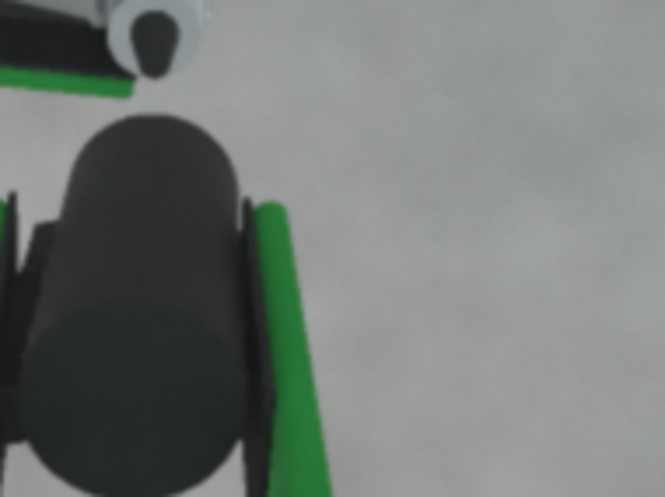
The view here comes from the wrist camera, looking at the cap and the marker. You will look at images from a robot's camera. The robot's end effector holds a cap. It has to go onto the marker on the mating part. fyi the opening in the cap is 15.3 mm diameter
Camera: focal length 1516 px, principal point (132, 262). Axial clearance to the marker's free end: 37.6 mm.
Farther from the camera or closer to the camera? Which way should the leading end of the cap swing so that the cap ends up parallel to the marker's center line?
closer
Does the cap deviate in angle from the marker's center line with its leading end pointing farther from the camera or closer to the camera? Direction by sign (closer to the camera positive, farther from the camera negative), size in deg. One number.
-6
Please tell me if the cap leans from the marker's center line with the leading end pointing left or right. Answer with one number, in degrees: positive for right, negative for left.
2
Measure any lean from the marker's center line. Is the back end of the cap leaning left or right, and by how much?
Left, 2°
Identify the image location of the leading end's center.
(153, 194)
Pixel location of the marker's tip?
(154, 64)
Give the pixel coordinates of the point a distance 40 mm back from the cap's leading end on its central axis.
(135, 359)
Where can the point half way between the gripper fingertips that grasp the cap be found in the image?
(128, 271)
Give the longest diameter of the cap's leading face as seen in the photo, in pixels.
171 px
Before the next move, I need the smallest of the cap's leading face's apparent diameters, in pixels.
159 px
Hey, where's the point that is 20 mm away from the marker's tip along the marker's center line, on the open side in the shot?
(154, 128)
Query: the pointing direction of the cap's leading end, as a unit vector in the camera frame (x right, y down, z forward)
[0.05, -0.40, 0.91]
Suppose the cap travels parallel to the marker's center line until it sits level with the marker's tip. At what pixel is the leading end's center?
(153, 63)
